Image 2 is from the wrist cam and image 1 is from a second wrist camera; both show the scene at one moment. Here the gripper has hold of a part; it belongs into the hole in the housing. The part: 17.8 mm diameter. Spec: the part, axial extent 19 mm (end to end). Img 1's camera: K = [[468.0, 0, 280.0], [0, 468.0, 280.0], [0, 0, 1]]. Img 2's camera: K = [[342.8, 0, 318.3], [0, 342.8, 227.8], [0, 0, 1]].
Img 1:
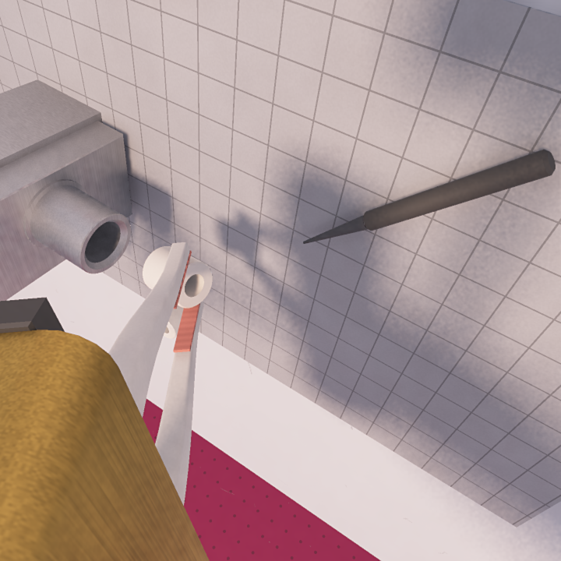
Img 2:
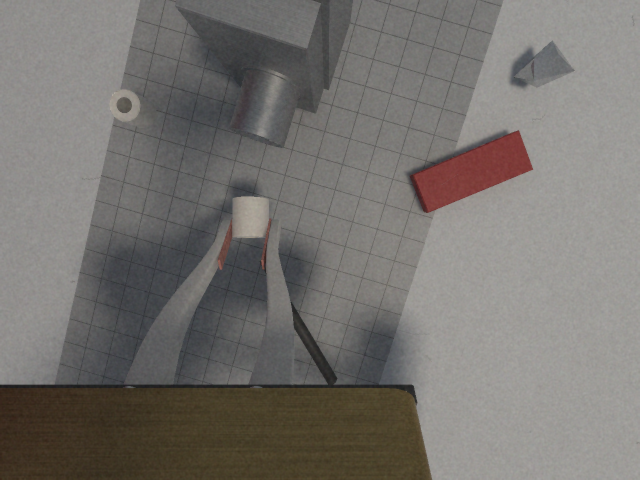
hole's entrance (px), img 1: x=107, y=244
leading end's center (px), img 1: x=162, y=268
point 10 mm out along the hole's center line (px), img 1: x=125, y=256
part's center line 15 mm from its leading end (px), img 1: x=187, y=282
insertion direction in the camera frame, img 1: [-0.84, -0.48, 0.26]
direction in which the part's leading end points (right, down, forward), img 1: [-0.74, -0.34, 0.58]
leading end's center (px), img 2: x=251, y=199
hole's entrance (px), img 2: x=256, y=138
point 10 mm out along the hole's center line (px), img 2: x=250, y=158
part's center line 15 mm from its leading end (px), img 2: x=250, y=229
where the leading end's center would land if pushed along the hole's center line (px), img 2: x=268, y=142
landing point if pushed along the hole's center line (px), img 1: x=105, y=233
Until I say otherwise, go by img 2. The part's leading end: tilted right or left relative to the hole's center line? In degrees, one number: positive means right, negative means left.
-15
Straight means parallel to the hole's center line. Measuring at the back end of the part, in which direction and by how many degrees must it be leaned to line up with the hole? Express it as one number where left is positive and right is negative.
+15°
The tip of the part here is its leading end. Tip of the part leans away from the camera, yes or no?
Yes
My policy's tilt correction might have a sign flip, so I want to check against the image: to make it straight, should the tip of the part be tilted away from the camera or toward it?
The tip should be tilted toward the camera.
